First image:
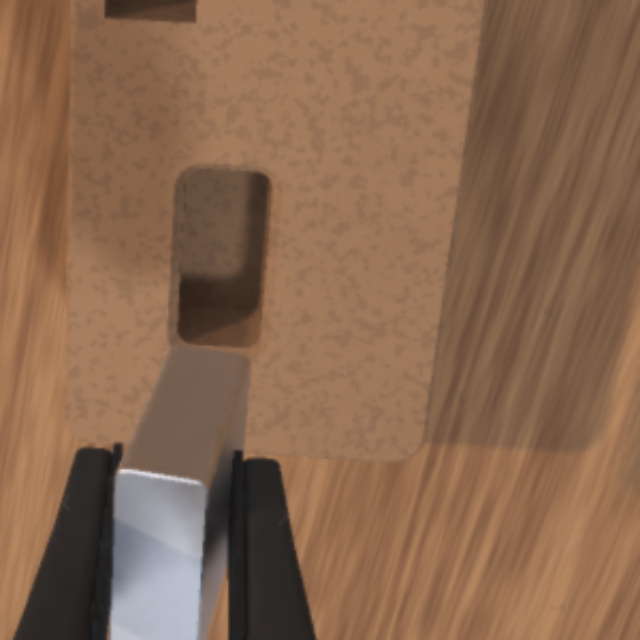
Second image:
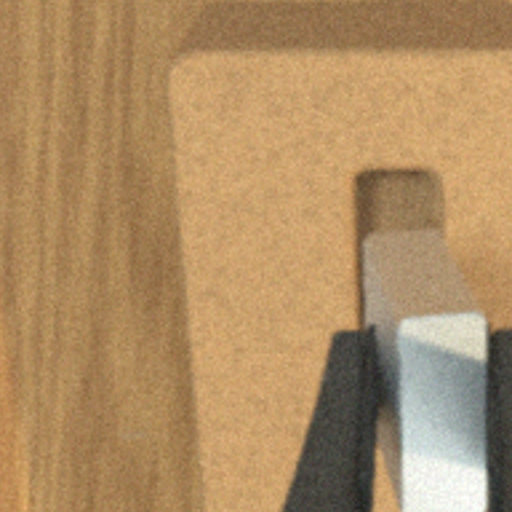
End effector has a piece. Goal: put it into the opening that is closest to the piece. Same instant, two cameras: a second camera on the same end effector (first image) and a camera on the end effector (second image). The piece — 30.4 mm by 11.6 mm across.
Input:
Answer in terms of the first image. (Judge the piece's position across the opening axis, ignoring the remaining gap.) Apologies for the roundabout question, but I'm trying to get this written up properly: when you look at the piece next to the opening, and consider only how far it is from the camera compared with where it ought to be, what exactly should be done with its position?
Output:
Move it closer to the camera
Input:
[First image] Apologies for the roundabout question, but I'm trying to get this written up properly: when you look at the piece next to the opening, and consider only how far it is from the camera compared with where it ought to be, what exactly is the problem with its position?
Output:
It's too far from the camera
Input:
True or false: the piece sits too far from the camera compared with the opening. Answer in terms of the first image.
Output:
True
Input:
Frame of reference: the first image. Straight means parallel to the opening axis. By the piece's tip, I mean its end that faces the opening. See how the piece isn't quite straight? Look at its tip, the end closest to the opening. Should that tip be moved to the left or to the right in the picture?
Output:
Left
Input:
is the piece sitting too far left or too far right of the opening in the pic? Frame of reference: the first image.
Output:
too far left
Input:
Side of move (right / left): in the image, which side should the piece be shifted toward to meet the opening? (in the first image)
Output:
Right
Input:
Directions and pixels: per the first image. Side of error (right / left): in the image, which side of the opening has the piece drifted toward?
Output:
Left
